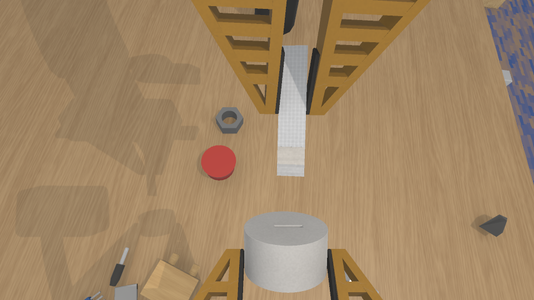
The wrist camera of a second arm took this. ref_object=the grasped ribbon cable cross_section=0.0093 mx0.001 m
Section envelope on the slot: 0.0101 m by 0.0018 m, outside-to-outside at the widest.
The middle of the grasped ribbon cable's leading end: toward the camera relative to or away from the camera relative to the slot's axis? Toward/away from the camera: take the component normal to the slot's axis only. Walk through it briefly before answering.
Leading end at (290, 175), slot at (288, 226)
Gap along the axis ≈ 19.7 mm
Pushed straight in, it lands at (289, 230)
Its miss has a component of 4.1 px toward the camera
Scale that way ≈ 1.15 px/mm
Offset = 4.1 / 1.15 = 3.6 mm
=> toward
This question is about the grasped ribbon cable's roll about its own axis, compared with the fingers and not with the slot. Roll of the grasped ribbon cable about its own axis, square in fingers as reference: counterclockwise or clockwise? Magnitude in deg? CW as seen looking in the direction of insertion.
12 degrees clockwise
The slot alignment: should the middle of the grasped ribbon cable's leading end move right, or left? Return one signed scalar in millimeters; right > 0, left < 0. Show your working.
Leading end at (290, 175), slot at (288, 226)
Gap along the axis ≈ 19.7 mm
Pushed straight in, it lands at (289, 230)
Its miss has a component of 1.3 px right
Scale that way ≈ 2.8 px/mm
Offset = 1.3 / 2.8 = 0.5 mm
=> -0.5
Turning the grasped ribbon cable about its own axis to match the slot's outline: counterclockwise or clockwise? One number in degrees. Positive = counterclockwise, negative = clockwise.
+8
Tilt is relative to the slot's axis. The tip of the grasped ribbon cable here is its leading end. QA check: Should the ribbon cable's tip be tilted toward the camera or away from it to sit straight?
The tip should be tilted 5° away from the camera.
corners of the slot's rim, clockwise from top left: (274, 225), (302, 225), (302, 227), (274, 227)
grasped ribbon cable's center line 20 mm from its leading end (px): (292, 117)
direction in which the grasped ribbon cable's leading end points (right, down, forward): [-0.02, 1.00, 0.07]
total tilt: 5 degrees
